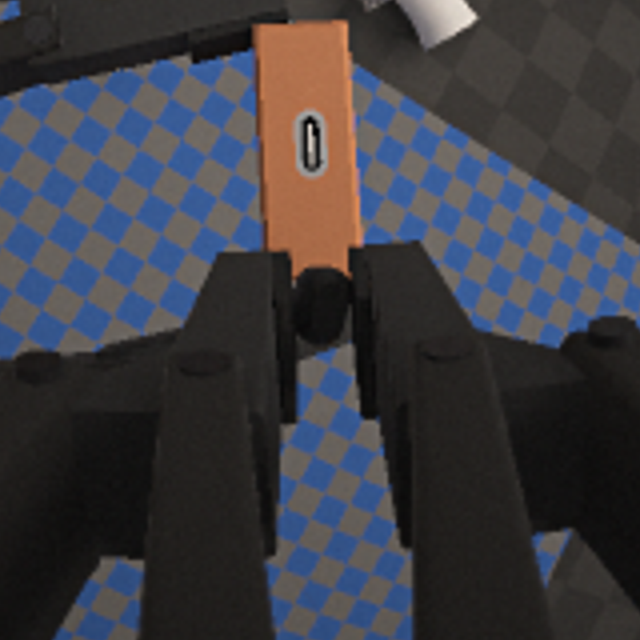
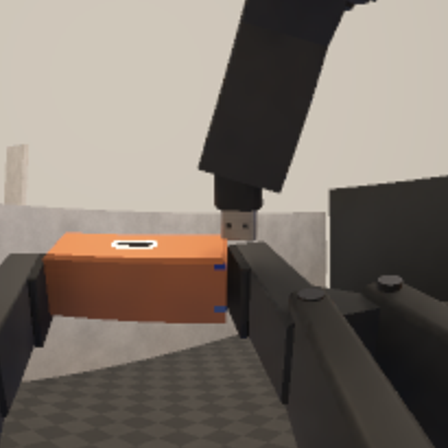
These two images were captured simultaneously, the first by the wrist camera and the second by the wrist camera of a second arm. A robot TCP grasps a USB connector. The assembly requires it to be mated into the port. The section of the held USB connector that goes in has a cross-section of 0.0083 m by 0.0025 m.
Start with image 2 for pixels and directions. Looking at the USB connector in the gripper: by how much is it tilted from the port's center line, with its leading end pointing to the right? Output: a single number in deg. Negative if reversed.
-1
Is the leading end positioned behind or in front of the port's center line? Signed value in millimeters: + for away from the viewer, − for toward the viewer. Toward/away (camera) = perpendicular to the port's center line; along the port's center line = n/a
-4.5
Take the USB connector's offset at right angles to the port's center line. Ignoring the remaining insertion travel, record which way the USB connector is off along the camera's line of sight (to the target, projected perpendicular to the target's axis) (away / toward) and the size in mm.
Toward, 4.5 mm
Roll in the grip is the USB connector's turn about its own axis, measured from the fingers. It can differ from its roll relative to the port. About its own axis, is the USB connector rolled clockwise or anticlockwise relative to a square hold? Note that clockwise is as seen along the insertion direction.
Clockwise
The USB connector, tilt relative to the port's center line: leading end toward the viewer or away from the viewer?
Toward
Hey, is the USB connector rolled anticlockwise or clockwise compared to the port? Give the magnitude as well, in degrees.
17° clockwise
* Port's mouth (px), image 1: (310, 143)
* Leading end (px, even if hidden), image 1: (307, 299)
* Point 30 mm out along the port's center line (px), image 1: (308, 117)
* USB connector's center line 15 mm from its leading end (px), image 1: (320, 304)
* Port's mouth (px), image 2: (134, 244)
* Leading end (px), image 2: (238, 239)
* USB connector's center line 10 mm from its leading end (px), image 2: (238, 194)
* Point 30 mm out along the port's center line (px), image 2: (126, 116)
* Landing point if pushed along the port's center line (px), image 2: (238, 247)
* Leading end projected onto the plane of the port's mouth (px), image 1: (307, 298)
